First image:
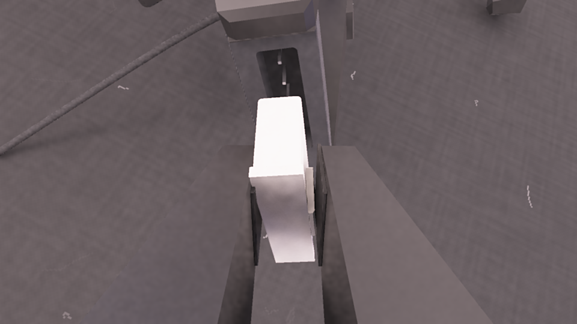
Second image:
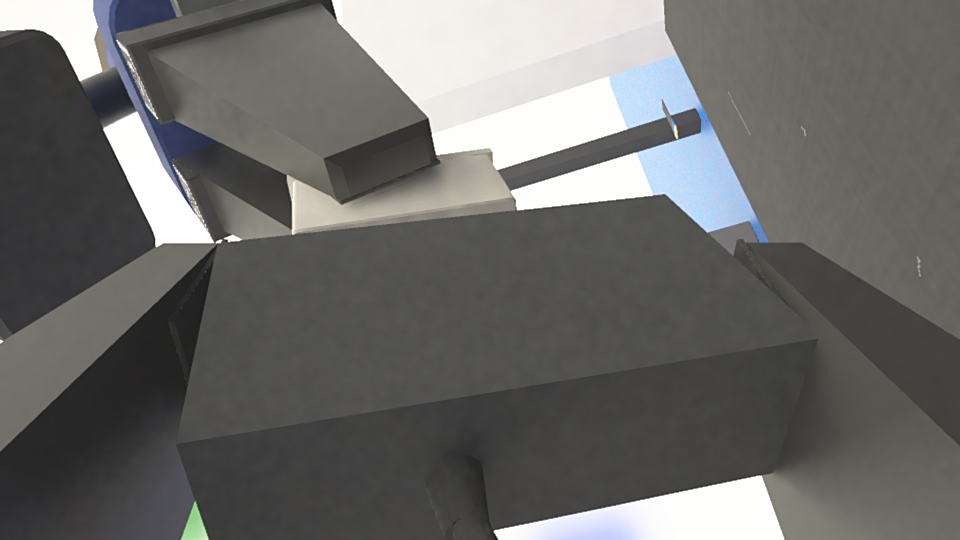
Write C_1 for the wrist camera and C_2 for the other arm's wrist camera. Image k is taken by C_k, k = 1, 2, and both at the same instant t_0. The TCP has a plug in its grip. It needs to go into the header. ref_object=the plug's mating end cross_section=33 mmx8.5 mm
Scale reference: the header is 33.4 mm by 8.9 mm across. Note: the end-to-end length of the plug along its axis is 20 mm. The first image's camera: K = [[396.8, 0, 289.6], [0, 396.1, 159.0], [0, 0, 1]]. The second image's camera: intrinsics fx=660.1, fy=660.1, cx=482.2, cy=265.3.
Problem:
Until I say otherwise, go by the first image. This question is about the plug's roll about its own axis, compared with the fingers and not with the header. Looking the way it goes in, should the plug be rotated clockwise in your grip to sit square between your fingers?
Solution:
Yes
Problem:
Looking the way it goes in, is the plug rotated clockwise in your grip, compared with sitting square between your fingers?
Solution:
No
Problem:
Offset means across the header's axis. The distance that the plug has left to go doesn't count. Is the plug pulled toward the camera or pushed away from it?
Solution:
pushed
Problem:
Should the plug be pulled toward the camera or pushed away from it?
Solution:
pulled
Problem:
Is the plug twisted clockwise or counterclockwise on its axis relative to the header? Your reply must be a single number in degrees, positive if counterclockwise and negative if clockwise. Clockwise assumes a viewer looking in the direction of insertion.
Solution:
-2.8
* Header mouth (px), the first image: (288, 106)
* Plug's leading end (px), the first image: (288, 149)
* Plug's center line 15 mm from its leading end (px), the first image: (287, 205)
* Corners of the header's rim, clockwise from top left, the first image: (255, 52), (296, 46), (313, 148), (281, 151)
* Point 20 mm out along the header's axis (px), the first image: (287, 172)
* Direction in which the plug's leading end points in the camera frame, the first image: [0.00, -0.79, 0.62]
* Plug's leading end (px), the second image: (410, 239)
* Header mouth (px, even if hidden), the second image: (405, 285)
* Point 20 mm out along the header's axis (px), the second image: (388, 217)
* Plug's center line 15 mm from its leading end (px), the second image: (397, 196)
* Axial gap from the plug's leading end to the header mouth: 11.8 mm
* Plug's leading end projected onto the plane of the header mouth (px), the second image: (422, 281)
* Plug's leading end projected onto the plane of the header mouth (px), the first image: (288, 113)
